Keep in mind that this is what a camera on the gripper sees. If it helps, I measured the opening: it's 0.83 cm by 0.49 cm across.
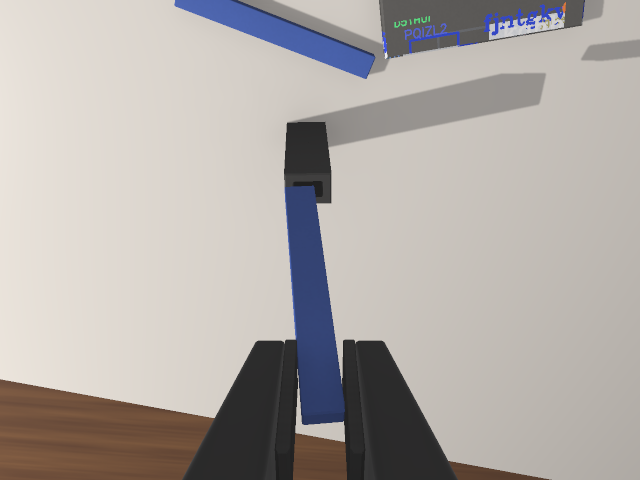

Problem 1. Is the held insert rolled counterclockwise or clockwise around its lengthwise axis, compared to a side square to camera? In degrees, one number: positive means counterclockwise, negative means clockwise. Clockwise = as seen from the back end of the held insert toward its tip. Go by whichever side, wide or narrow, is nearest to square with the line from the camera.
-4.1

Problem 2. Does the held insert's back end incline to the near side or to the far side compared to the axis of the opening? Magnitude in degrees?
12.0 deg to the far side

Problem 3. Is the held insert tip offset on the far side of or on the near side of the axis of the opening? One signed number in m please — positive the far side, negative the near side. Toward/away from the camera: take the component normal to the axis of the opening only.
-0.0053

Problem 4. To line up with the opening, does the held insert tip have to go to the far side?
Yes
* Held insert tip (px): (299, 191)
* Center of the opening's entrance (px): (308, 189)
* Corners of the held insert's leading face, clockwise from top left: (284, 186), (314, 184), (313, 196), (284, 198)
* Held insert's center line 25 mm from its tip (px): (307, 264)
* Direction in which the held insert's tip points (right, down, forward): [-0.10, -0.69, 0.71]
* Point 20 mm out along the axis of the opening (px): (309, 227)
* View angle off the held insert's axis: 39.1 deg
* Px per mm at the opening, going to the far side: 3.3
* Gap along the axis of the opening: 0.0116 m
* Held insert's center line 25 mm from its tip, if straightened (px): (299, 246)
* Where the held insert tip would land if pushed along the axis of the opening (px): (299, 171)
